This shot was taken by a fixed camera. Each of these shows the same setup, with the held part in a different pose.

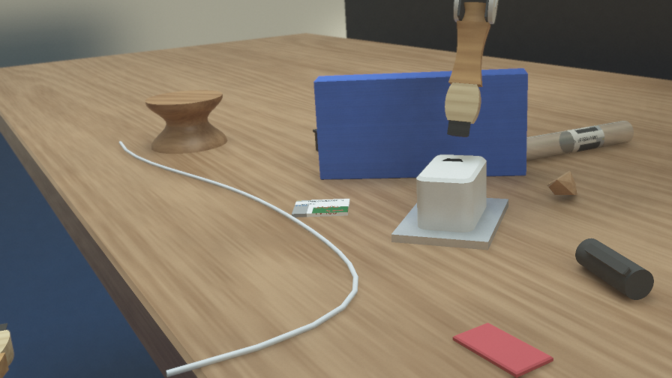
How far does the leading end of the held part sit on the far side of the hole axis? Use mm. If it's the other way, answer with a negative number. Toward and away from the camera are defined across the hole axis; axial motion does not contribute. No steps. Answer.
-1.0

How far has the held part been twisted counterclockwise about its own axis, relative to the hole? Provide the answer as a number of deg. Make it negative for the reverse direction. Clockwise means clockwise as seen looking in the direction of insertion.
+1.9

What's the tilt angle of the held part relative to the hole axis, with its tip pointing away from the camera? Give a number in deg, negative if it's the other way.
-20.1

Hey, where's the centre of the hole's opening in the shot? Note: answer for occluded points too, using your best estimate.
(453, 160)

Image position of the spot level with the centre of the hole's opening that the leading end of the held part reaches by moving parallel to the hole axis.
(458, 160)

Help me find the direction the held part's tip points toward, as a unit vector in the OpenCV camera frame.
[-0.13, 0.99, -0.02]

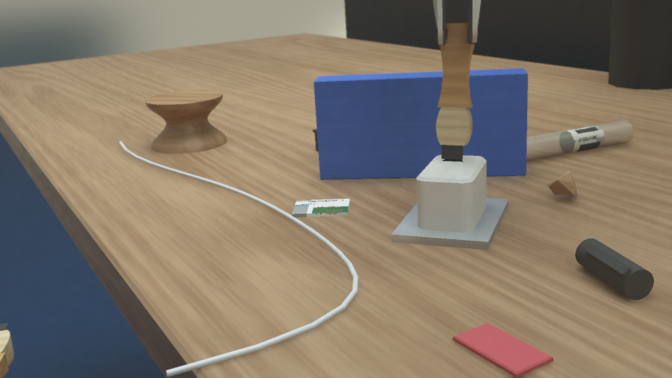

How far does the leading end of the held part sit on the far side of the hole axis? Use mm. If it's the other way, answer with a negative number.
+0.1

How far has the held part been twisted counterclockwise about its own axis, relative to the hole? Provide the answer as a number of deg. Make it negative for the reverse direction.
-1.9

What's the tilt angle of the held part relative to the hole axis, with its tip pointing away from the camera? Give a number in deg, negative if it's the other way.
-9.1

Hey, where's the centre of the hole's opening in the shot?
(453, 160)

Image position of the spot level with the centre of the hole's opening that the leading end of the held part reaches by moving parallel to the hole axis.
(453, 159)

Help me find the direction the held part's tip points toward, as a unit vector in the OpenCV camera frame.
[-0.01, 0.99, 0.15]

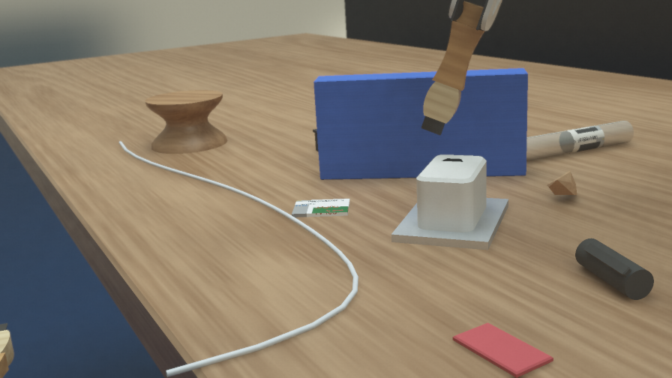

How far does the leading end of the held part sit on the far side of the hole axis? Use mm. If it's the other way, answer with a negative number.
+15.0

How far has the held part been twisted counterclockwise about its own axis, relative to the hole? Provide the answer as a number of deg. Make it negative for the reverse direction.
+1.7

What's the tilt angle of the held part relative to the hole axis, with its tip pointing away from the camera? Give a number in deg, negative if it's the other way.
+4.5

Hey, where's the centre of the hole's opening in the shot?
(453, 160)

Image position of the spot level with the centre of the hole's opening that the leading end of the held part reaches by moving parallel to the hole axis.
(432, 153)

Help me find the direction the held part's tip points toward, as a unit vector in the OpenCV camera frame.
[-0.27, 0.88, 0.40]

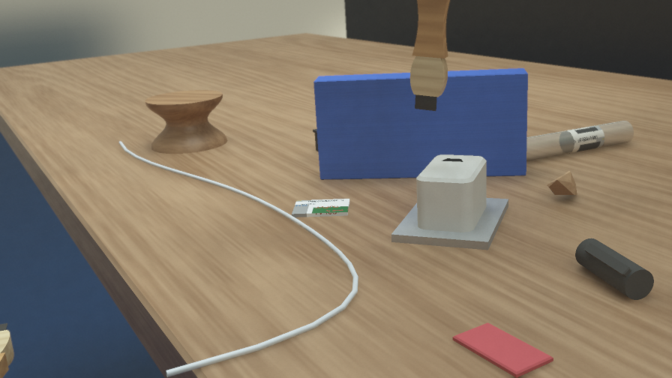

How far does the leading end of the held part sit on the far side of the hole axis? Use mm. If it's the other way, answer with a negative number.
-3.4

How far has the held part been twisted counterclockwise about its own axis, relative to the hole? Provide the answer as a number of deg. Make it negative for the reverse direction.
-3.3

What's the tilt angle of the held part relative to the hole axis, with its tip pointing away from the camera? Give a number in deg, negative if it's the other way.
+1.2

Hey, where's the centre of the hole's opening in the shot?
(453, 160)

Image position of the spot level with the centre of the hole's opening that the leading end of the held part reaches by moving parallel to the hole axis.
(428, 162)

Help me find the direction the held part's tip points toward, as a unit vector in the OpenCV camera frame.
[-0.02, 0.94, 0.33]

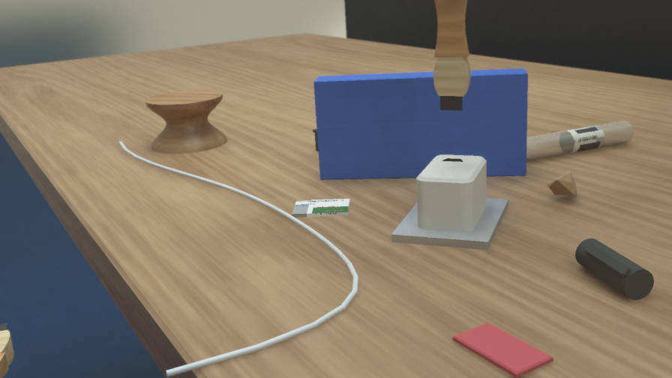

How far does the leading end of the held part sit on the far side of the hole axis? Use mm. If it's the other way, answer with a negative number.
0.0

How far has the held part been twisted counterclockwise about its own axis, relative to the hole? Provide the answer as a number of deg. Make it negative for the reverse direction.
0.0

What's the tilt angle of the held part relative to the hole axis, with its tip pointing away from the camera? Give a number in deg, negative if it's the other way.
0.0

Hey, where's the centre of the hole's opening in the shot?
(453, 160)

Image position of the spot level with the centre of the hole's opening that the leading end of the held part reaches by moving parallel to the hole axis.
(453, 160)

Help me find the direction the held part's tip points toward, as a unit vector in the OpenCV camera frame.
[0.06, 0.95, 0.30]

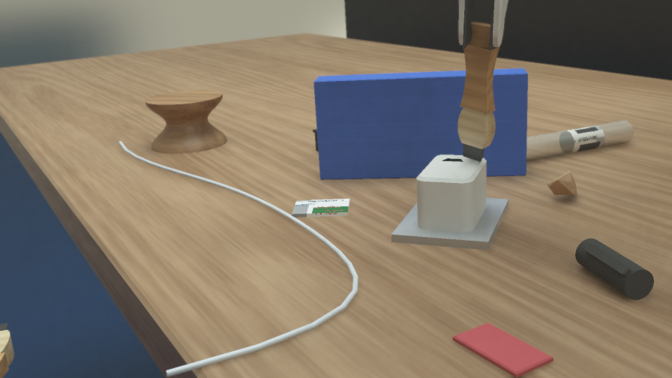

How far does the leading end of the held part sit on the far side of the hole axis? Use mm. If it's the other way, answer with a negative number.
-2.0

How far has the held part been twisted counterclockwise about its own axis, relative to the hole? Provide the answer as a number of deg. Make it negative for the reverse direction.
-25.0

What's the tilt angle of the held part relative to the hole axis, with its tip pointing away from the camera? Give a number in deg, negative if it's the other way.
+7.9

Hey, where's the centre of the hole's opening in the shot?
(453, 160)

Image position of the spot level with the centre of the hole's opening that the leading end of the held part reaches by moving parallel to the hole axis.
(474, 160)

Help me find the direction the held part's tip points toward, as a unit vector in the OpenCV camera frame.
[0.03, 0.90, 0.43]

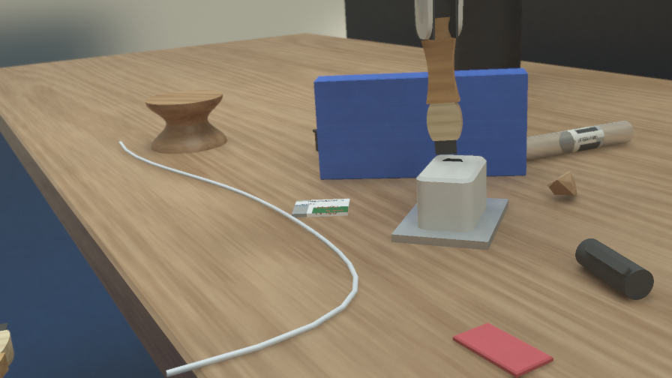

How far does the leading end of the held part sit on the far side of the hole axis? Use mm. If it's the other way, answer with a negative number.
+0.6

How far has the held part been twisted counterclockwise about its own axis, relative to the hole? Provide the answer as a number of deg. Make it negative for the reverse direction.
+2.5

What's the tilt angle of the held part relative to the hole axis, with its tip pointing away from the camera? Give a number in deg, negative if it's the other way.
-4.6

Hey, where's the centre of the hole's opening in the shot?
(453, 160)

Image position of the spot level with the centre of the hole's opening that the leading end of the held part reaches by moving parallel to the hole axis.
(447, 159)

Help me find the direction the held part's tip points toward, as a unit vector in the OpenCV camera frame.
[0.10, 0.97, 0.21]

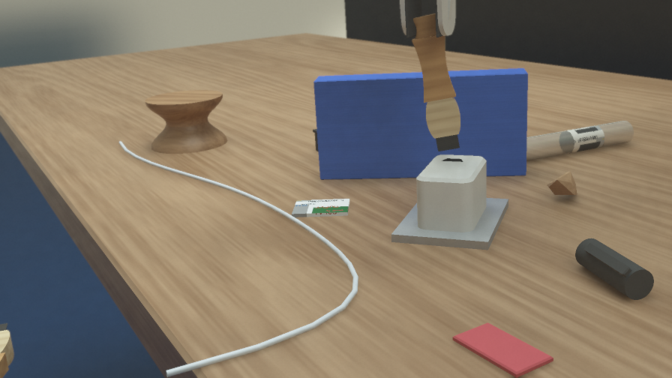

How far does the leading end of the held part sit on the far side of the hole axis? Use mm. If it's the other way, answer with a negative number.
+1.7

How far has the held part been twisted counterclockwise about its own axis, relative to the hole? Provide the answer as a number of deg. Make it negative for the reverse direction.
+12.0

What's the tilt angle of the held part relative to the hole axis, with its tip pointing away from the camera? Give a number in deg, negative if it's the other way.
-1.0

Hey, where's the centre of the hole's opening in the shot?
(453, 160)

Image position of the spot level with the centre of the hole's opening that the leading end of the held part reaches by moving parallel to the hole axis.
(449, 159)

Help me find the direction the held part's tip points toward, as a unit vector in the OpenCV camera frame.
[0.21, 0.94, 0.25]
